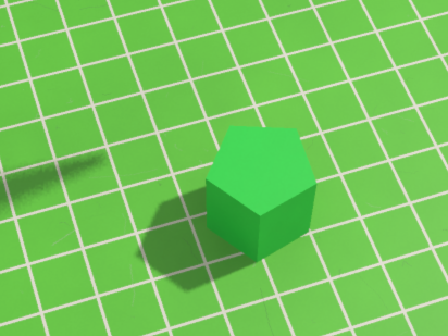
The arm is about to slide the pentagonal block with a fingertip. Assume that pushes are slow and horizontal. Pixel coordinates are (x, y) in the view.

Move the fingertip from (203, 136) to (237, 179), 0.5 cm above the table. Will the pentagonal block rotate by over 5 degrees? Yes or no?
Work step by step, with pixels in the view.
In the view, it goes mostly down.
The center of mass is at (260, 191). Projected to the push's height, it's at (258, 208).
The push's line passes through the center of mass.
Pushing down, through the center of mass, slides it with almost no turn.
Answer: No
